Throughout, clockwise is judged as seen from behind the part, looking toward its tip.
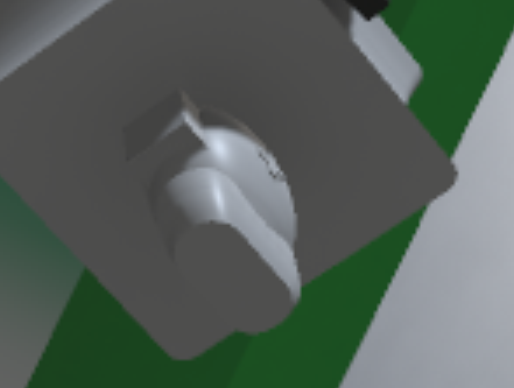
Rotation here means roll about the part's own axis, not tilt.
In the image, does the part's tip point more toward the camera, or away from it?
Toward
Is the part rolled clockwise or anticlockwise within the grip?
Anticlockwise
